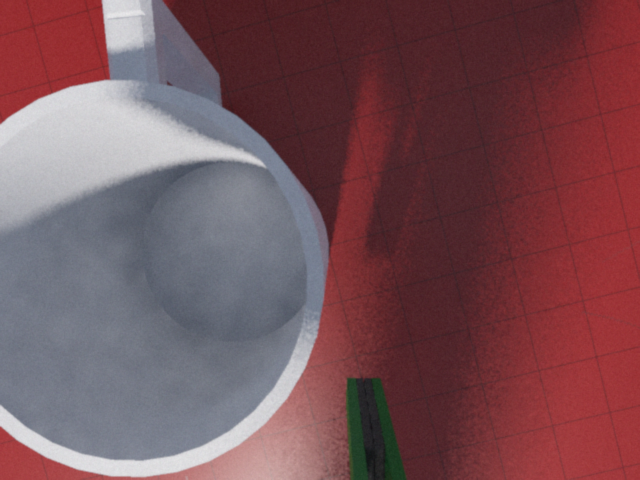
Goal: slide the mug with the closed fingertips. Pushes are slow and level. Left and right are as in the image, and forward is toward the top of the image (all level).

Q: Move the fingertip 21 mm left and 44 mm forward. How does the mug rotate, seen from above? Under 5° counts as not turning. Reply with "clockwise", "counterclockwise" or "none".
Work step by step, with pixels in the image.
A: The push goes from (363, 392) to (298, 255).
In the image, it goes mostly up.
The center of mass is at (203, 243). Projected to the push's height, it's at (194, 244).
The push's line passes right of the center of mass.
Pushing up, right of the center of mass, turns it counterclockwise.
Answer: counterclockwise
